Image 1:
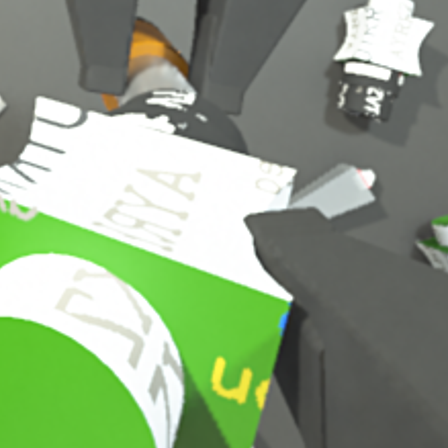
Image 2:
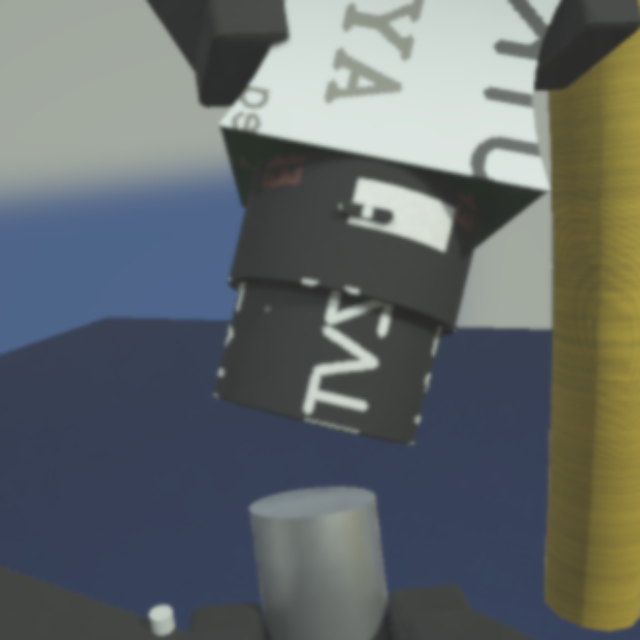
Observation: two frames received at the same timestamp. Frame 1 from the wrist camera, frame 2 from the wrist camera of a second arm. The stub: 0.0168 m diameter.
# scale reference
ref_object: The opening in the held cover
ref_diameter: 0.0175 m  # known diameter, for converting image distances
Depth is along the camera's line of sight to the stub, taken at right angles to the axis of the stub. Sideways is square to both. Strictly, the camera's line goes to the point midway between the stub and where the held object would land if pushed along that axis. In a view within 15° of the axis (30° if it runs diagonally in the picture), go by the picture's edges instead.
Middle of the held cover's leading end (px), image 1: [172, 158]
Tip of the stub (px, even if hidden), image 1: [171, 128]
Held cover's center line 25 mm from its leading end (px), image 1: [145, 212]
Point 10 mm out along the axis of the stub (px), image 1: [181, 145]
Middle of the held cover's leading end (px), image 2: [311, 419]
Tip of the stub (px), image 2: [311, 501]
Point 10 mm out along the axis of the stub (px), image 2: [302, 427]
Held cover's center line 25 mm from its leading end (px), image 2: [353, 243]
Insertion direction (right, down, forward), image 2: [0.13, 0.99, 0.03]
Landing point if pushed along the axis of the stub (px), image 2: [320, 495]
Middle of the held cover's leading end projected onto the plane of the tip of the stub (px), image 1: [162, 138]

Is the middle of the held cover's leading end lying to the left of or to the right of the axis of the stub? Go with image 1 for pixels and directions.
Left

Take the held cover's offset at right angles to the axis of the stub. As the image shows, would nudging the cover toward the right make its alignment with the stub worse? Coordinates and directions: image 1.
No

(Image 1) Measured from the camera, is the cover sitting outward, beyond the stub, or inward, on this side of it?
Outward

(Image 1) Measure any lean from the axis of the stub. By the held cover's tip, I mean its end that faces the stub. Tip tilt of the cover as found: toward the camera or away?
As found, the tip is tilted 10.7° away from the camera.

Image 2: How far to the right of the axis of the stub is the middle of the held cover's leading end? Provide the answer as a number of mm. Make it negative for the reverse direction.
1

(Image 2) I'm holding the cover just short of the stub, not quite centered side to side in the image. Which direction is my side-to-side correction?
Leftward.

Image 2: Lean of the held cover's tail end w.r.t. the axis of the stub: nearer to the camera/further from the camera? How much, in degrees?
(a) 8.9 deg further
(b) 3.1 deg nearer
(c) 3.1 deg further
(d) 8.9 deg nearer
c

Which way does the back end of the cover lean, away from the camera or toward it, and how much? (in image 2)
Away from the camera, 3.1 degrees.
